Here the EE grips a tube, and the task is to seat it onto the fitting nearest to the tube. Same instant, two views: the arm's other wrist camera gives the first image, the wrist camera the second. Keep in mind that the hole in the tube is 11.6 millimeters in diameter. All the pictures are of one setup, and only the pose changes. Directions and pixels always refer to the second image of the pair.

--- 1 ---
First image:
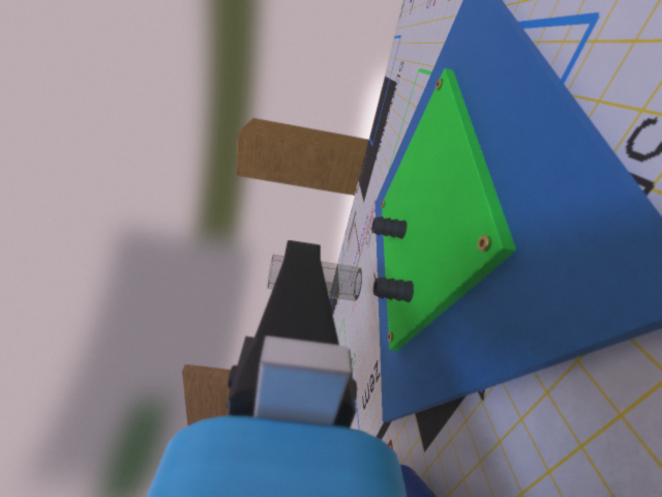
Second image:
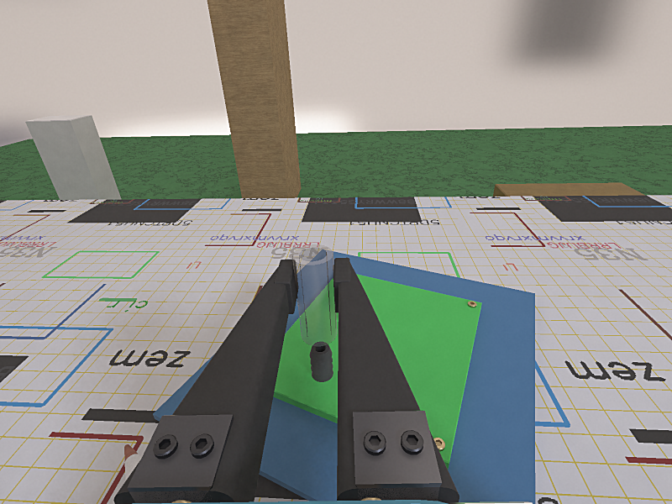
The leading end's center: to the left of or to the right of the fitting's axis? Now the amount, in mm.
0.0 mm
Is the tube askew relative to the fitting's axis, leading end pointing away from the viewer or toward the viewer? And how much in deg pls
0°
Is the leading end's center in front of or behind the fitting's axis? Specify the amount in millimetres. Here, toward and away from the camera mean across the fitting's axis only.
0.0 mm
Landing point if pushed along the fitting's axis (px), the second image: [320, 347]

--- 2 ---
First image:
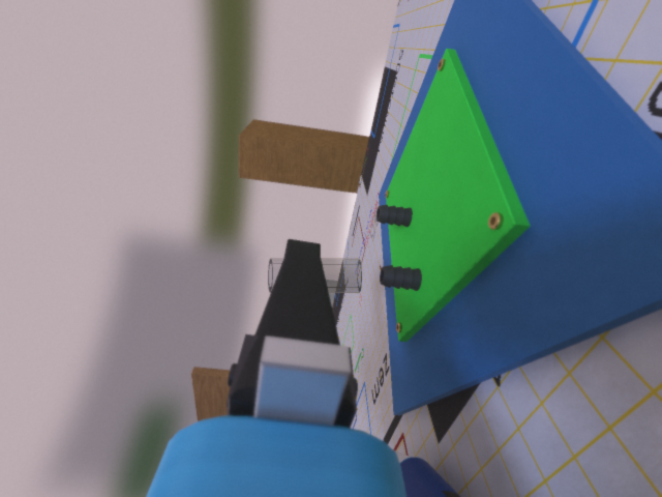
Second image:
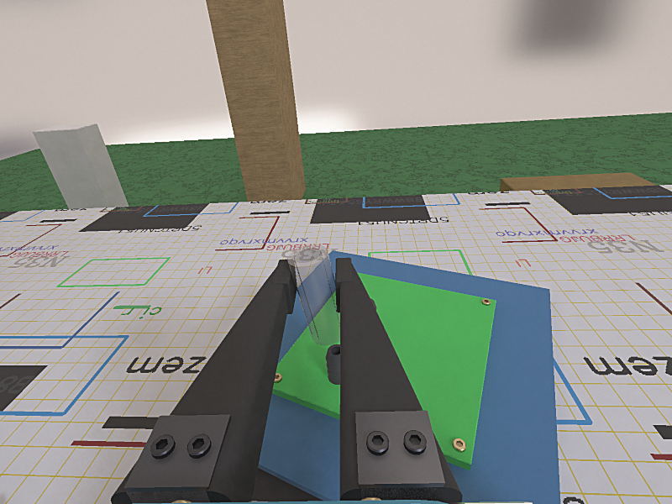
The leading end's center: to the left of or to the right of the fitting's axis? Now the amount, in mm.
Left, 2.4 mm
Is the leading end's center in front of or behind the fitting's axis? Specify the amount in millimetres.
Behind, 1.5 mm
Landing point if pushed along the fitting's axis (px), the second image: [331, 348]

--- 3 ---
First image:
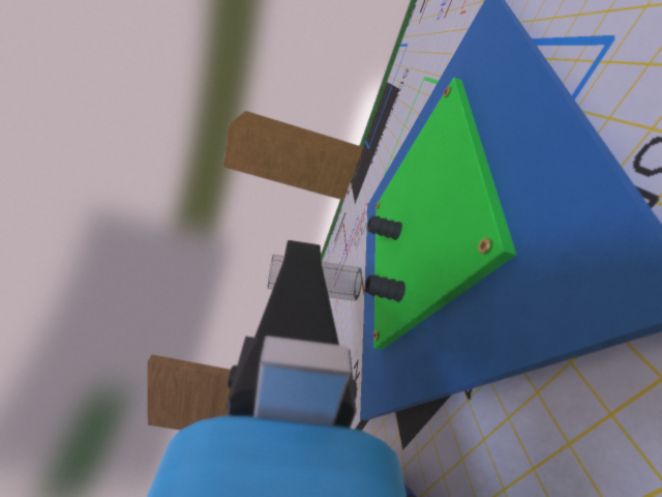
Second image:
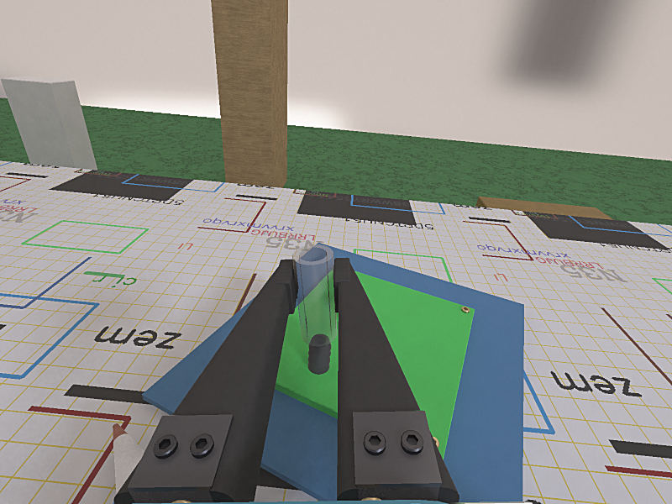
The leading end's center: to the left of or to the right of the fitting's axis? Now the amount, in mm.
Left, 0.8 mm
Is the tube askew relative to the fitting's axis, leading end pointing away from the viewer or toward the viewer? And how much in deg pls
0°
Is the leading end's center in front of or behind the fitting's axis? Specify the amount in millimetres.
In front, 1.3 mm
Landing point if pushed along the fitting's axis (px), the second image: [318, 341]
